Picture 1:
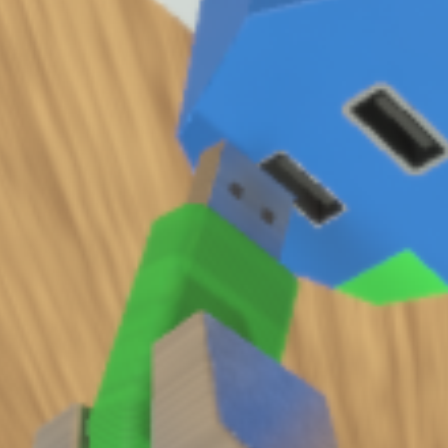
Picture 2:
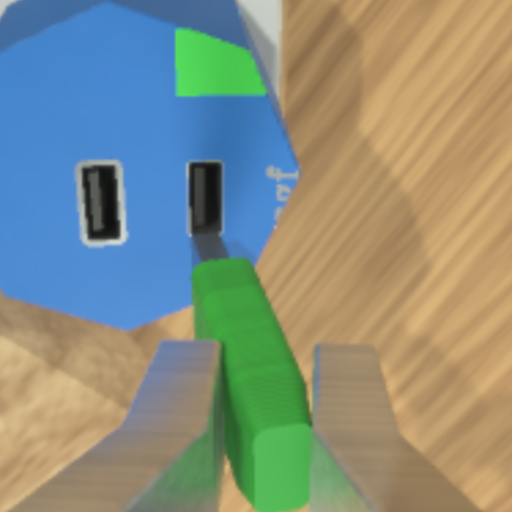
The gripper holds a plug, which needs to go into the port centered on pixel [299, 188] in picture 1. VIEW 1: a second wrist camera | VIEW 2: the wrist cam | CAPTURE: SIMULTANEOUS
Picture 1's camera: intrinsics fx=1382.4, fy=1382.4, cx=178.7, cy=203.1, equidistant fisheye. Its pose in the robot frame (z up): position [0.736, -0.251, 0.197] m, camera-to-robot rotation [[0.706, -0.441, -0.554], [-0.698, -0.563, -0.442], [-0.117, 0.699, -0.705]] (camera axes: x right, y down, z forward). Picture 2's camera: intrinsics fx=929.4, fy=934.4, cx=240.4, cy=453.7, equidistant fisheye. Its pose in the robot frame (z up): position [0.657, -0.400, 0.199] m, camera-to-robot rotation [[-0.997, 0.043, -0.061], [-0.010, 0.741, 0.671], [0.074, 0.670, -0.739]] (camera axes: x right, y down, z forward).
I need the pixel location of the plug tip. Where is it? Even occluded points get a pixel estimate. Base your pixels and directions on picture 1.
(248, 174)

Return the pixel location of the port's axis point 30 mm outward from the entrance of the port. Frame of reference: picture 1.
(284, 378)

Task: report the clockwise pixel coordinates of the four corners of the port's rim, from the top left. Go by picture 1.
(252, 169), (281, 151), (346, 208), (317, 224)

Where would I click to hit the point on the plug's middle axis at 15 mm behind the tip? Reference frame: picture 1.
(221, 272)

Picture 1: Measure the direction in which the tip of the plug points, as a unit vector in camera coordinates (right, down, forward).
[0.23, -0.75, 0.62]

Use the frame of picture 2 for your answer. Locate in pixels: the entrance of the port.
(205, 199)

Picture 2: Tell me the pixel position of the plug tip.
(206, 267)

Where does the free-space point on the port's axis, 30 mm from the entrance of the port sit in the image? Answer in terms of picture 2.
(215, 307)

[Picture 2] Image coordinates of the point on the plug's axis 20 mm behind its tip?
(235, 343)

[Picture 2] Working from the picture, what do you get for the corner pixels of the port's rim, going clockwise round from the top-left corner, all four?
(188, 162), (221, 161), (221, 234), (190, 235)

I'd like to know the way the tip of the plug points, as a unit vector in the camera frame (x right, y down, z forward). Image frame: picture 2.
[-0.22, -0.67, 0.71]

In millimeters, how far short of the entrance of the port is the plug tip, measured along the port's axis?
5 mm

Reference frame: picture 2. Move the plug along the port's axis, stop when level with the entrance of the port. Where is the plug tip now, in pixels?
(205, 250)

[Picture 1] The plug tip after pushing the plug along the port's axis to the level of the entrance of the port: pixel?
(251, 146)

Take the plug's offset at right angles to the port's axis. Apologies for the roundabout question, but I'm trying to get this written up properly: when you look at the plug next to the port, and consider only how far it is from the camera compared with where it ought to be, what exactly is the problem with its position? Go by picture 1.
It's too close to the camera

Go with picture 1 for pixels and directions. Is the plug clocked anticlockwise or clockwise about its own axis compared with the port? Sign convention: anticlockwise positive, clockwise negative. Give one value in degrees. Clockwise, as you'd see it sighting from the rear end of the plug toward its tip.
2

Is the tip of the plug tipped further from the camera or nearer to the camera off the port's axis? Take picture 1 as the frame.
nearer

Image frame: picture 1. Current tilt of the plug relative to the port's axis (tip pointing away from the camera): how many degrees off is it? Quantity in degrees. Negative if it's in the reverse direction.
-6

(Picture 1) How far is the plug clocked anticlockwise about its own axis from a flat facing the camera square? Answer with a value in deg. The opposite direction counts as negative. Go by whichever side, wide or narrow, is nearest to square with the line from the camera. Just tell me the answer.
-35
